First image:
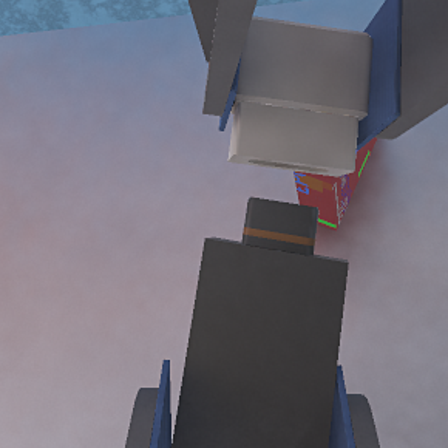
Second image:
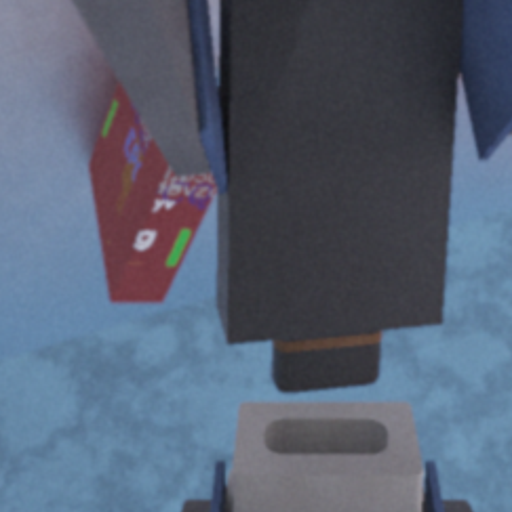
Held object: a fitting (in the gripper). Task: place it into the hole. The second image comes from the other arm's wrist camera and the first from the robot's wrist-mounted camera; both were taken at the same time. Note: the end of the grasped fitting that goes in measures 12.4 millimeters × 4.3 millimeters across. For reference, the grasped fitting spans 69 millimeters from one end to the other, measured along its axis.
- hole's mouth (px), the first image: [288, 166]
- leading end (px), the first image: [283, 202]
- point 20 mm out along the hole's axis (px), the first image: [276, 286]
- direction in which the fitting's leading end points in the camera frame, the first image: [0.16, -0.96, 0.22]
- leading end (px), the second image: [325, 379]
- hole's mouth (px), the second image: [326, 436]
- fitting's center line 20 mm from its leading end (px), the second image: [331, 214]
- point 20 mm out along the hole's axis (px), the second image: [327, 276]
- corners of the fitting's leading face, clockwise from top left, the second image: [271, 374], [369, 364], [380, 384], [278, 395]
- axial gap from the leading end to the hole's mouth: 6.1 mm
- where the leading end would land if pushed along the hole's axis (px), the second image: [325, 425]
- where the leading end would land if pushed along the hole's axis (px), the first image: [287, 167]
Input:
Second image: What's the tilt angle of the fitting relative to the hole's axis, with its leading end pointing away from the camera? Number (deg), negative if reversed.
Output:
-3
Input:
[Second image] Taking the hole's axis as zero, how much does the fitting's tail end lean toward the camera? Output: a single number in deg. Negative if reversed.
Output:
-3
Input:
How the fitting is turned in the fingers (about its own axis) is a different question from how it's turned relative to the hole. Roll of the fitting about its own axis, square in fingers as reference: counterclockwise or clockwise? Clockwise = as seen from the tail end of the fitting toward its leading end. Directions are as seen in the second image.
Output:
counterclockwise
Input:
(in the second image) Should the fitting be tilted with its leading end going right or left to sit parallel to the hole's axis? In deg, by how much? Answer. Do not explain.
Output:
2° right
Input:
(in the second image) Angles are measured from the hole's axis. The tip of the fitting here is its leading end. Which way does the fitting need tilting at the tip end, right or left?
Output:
Right
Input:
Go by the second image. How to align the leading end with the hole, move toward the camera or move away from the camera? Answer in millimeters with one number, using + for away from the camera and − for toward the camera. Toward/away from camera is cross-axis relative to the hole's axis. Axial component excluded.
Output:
-1.8
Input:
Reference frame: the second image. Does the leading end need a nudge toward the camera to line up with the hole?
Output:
yes
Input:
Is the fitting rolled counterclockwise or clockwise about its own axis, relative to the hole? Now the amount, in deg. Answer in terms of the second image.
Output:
13° counterclockwise
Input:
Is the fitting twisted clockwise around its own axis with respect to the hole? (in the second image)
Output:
no
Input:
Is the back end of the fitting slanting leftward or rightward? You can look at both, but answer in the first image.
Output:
It slants leftward.
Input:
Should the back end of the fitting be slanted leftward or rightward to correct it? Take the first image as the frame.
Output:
It should be slanted rightward.
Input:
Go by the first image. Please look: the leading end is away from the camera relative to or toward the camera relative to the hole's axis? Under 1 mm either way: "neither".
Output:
away
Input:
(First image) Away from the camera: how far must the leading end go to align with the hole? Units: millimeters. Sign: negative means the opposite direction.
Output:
-1.8
